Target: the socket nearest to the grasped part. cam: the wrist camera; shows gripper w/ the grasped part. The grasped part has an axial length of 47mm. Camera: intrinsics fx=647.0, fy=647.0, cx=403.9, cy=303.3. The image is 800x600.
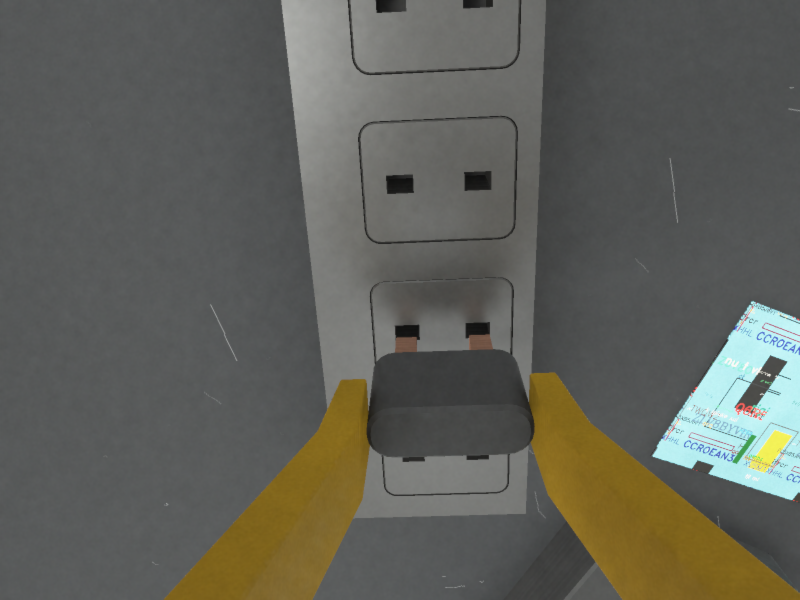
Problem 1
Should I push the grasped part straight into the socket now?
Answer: Yes. It's lined up and straight, so push it straight in.
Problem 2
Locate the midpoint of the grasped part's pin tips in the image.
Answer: (442, 341)
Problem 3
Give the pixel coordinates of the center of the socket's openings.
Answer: (442, 331)
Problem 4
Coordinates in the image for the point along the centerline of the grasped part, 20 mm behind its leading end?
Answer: (445, 375)
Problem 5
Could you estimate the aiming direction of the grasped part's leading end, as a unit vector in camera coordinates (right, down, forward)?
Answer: [0.02, -0.41, 0.91]
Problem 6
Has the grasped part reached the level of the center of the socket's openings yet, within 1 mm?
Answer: no
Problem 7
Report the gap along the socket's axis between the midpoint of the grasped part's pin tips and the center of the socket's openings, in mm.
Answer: 6.2
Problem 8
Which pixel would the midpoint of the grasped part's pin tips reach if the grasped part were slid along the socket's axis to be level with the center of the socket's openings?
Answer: (441, 332)
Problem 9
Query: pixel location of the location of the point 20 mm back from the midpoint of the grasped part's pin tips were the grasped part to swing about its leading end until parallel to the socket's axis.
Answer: (445, 375)
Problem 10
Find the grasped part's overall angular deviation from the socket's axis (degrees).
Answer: 0.1
